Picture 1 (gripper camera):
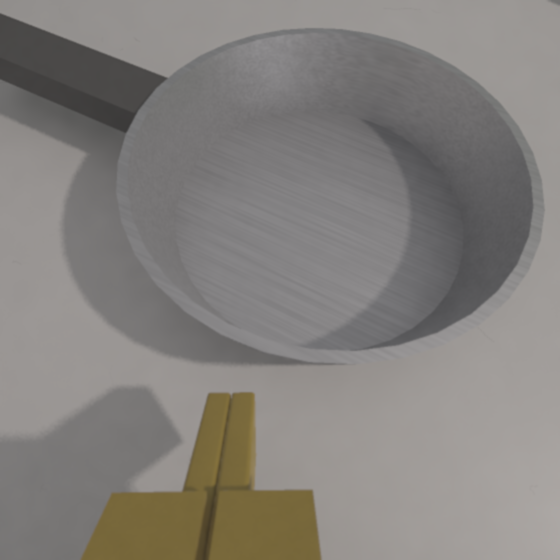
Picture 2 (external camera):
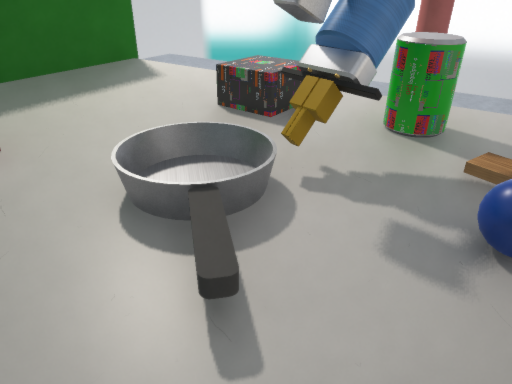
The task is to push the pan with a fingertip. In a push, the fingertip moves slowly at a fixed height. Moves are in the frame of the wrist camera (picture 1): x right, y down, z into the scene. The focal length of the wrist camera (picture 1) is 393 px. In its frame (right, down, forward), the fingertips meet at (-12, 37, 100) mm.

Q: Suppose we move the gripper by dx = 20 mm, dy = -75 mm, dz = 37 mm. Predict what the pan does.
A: It slides along with almost no turn.

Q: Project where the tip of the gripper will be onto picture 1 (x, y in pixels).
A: (304, 170)

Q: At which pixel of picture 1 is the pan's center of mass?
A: (303, 193)

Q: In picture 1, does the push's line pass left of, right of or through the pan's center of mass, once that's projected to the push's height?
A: Through it

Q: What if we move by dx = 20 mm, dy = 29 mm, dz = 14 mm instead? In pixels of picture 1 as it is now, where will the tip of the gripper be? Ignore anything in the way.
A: (306, 507)
